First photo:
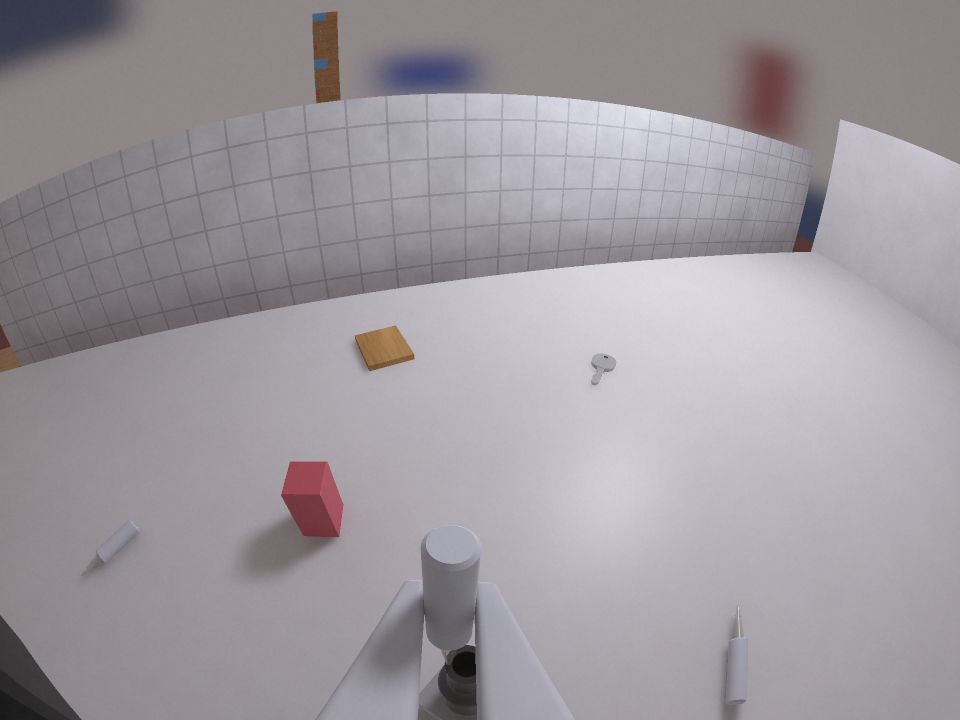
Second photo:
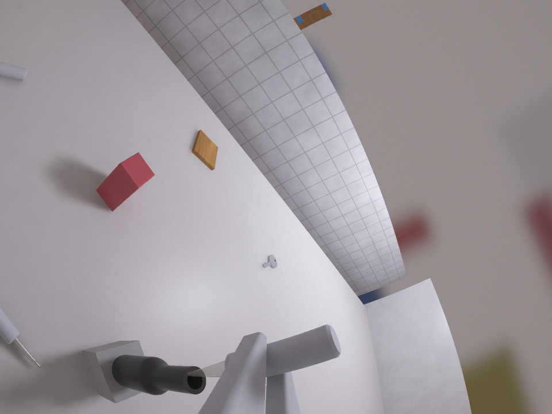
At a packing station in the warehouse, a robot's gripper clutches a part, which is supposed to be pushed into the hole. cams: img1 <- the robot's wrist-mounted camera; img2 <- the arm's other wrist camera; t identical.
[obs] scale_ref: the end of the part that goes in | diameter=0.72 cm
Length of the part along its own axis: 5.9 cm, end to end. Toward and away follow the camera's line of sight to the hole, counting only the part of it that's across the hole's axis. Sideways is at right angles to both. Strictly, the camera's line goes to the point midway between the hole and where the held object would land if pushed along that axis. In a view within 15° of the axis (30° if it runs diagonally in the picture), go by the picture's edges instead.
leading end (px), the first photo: (448, 662)
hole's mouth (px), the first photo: (466, 664)
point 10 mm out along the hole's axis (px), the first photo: (466, 656)
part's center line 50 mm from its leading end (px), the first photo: (450, 570)
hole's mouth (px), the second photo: (195, 380)
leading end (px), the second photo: (188, 374)
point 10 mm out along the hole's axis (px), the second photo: (212, 381)
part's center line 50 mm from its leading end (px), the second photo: (308, 348)
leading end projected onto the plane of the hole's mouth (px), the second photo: (186, 374)
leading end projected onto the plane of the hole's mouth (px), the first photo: (448, 663)

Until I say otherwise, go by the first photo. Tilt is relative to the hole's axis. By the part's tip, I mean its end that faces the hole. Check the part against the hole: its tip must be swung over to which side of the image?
Right

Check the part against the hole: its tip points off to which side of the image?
Left

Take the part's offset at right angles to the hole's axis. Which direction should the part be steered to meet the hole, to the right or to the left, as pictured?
It should be steered to the right.

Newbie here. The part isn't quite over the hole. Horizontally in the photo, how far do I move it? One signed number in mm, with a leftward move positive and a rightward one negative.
-5 mm

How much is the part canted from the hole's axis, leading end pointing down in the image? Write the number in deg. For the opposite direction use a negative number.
+10

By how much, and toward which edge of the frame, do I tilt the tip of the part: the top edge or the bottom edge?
10° toward the top edge
